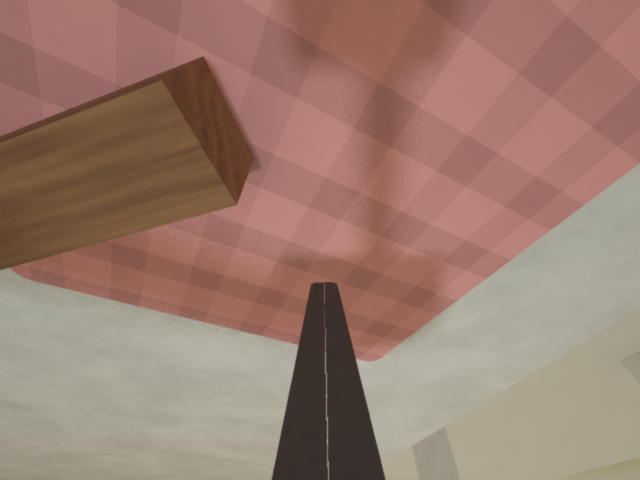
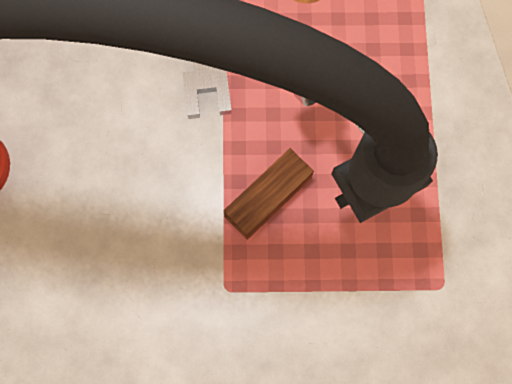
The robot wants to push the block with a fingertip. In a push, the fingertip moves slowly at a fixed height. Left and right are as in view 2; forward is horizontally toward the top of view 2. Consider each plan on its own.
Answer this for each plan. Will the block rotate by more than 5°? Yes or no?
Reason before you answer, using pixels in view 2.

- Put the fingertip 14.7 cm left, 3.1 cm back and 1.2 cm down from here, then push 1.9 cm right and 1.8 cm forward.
Center of mass: [268, 194]
Path: [223, 237] to [241, 220]
Looking along the push, its line passes 0.1 cm left of the center of mass.
That leaves almost no lever to turn it.
Answer: No

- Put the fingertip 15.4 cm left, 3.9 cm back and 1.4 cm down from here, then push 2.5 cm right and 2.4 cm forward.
Center of mass: [268, 194]
Path: [217, 245] to [240, 223]
The line of the push goes through the center of mass.
That leaves almost no lever to turn it.
Answer: No
